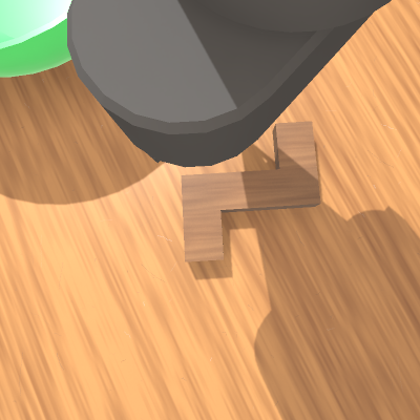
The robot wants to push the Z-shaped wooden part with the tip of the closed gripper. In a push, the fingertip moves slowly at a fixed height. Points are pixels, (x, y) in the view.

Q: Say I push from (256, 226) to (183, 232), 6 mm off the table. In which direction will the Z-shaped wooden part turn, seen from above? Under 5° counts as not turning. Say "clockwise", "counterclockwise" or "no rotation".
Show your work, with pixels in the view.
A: In the view, it goes mostly left.
The center of mass is at (249, 191).
The push's line passes below the center of mass.
Pushing left, below the center of mass, turns it clockwise.
Answer: clockwise
